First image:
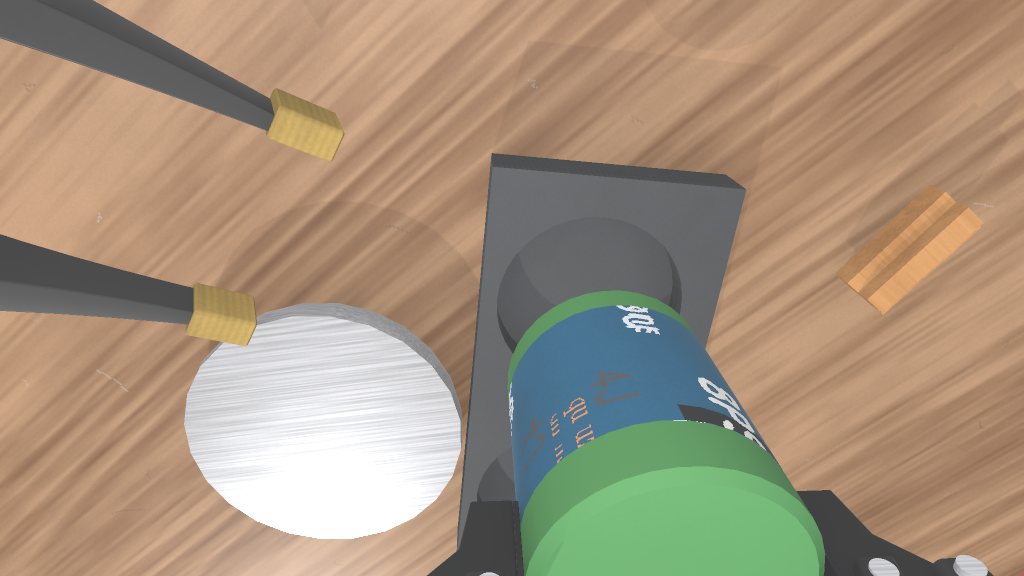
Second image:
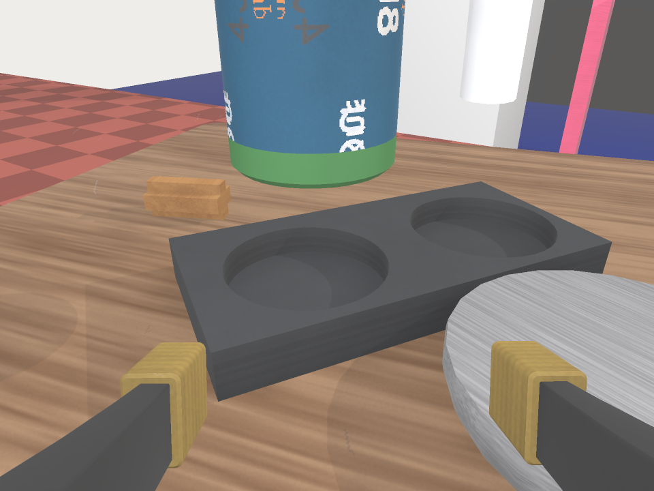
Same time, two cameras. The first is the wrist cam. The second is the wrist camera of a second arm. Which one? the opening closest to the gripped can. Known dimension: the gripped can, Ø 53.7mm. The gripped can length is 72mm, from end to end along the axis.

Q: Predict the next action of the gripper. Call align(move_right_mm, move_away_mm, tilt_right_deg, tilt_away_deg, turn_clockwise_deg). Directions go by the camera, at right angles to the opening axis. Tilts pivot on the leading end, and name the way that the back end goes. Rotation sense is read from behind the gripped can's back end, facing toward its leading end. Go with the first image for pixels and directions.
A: align(2.7, -1.9, 0, 0, 0)
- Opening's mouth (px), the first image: [589, 306]
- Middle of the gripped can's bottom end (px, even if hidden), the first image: [604, 375]
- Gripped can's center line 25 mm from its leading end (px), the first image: [622, 431]
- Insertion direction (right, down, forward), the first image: [-0.04, -0.41, 0.91]
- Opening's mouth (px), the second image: [306, 262]
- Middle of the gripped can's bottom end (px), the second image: [313, 162]
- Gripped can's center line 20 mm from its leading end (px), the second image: [312, 100]
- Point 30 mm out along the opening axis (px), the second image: [304, 186]
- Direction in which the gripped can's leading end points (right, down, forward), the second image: [0.00, 0.88, 0.47]
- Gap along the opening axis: 39 mm
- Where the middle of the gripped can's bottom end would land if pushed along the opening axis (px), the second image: [315, 263]
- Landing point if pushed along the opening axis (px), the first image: [583, 313]
